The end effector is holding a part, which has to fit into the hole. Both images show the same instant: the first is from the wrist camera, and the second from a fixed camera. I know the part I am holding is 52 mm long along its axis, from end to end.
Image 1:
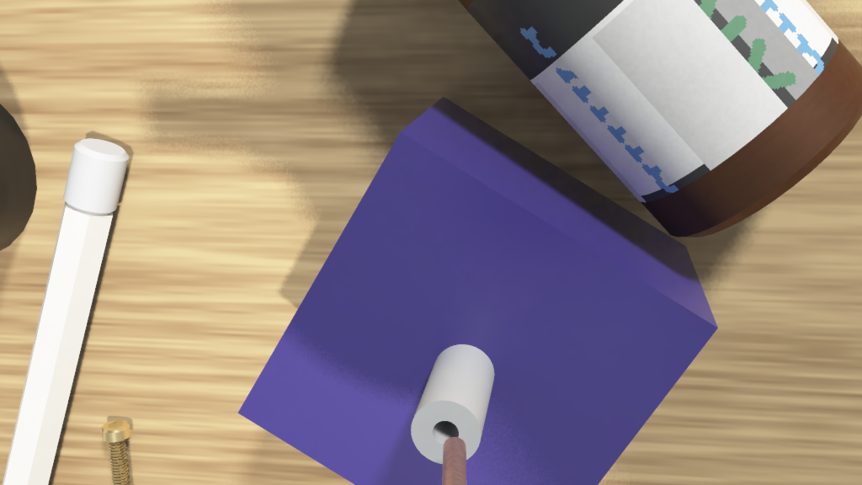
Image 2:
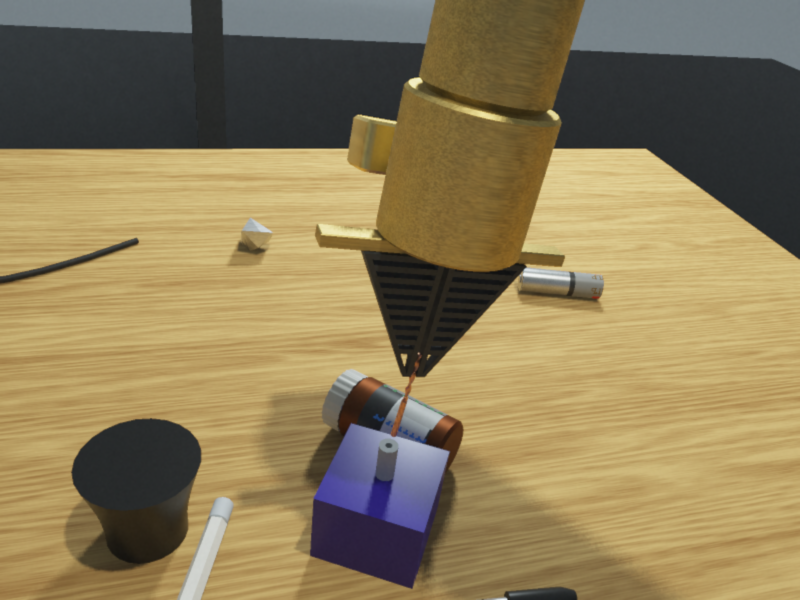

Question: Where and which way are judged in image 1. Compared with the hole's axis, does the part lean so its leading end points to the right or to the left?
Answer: left
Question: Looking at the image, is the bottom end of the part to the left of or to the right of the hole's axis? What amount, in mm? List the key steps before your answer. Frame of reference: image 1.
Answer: Leading end at (454, 446), hole at (445, 432)
Gap along the axis ≈ 5.5 mm
Pushed straight in, it lands at (459, 426)
Its miss has a component of 11.9 px to the right
Scale that way ≈ 7.27 px/mm
Offset = 11.9 / 7.27 = 1.6 mm
=> right, 1.6 mm
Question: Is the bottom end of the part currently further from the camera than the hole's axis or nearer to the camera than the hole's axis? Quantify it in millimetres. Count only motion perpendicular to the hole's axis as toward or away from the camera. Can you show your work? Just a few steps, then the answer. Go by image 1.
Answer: Image 1: leading end at (454, 446), hole at (445, 432)
Image 2: leading end at (393, 435), hole at (388, 445)
Let g be the gap along the axis, d the offset away from image 1's camera, and s the offset to the right in image 1
s ≈ 1.6 mm
In image 1 it looks 1.3 mm out along the axis: 0.48 g + 0.88 d - 0.01 s = 1.3
In image 2 it looks 5.1 mm out along the axis: 0.7 g - 0.71 d + 0.07 s = 5.1
Solving: g = 5.6 mm, d = -1.5 mm
=> nearer, 1.5 mm
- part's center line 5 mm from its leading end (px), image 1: (454, 465)
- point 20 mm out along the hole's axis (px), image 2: (393, 415)
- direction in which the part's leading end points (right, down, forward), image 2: [-0.23, 0.82, 0.53]
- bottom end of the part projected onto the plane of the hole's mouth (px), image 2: (392, 443)
